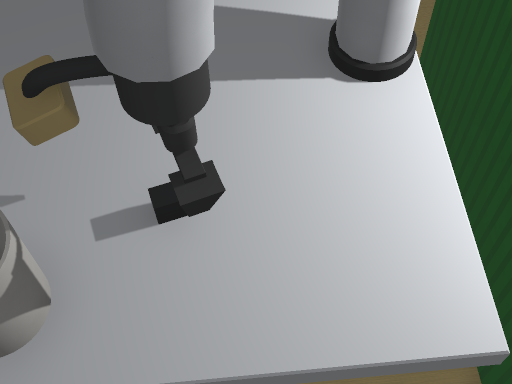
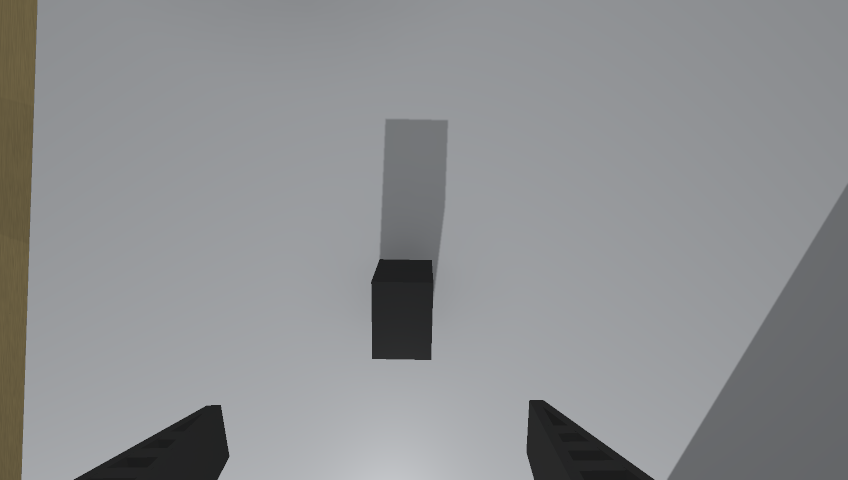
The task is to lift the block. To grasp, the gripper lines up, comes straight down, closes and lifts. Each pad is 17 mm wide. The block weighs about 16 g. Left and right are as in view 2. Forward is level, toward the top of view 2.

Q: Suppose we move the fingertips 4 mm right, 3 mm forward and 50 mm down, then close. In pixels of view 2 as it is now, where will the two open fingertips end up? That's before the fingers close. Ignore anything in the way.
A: (296, 335) and (505, 332)

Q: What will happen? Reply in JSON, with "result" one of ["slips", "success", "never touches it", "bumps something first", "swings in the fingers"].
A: {"result": "success"}

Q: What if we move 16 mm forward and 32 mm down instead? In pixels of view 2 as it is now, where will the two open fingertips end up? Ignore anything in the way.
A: (265, 326) and (506, 322)

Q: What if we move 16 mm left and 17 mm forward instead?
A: (158, 376) and (472, 371)

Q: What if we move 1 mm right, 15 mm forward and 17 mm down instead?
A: (248, 351) and (517, 347)

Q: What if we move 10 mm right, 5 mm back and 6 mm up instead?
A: (255, 464) and (571, 459)

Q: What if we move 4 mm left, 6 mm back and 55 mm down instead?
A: (281, 348) and (482, 345)

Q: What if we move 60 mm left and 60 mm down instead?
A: (154, 330) and (350, 326)

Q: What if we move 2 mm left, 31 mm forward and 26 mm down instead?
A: (245, 291) and (505, 287)
